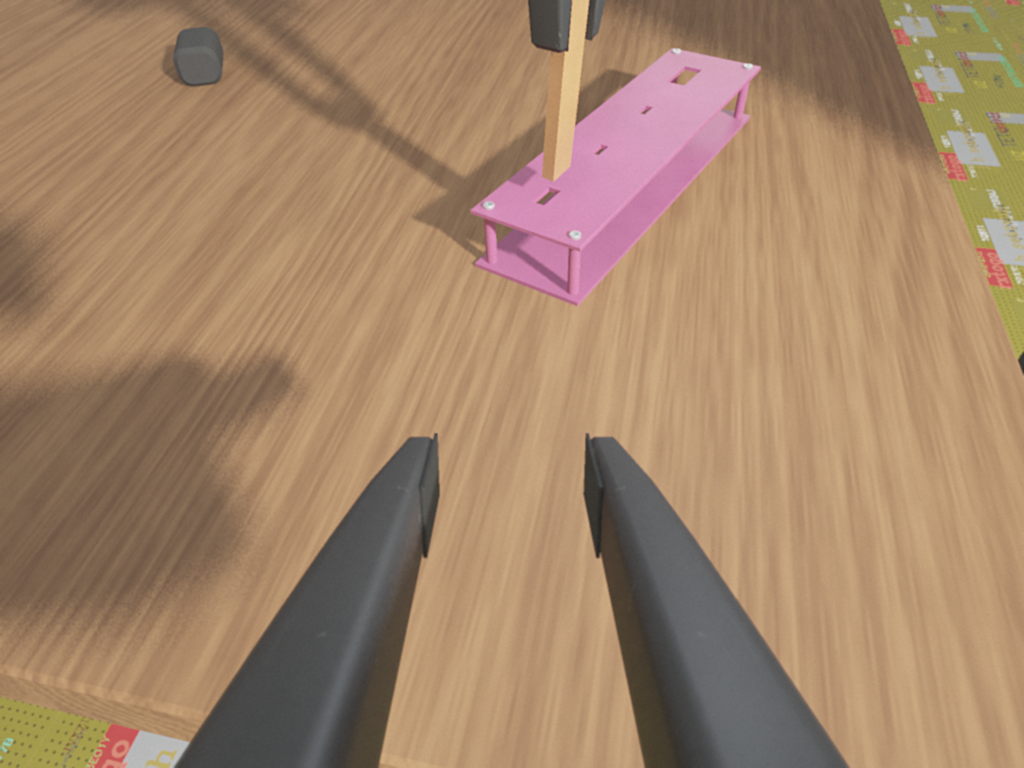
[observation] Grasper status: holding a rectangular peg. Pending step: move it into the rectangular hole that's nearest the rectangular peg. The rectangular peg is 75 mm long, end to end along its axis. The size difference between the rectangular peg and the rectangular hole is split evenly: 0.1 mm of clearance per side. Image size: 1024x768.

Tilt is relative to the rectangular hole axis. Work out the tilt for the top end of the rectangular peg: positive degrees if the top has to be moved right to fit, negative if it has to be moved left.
-4°

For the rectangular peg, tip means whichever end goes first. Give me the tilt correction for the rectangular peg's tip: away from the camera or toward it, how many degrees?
Toward the camera, 6°

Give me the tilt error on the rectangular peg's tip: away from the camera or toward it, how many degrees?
Away from the camera, 6°

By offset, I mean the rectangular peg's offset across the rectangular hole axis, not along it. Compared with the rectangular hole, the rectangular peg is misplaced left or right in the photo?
Right

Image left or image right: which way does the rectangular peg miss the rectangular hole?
Image right

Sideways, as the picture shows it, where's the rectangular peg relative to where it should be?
Too far right
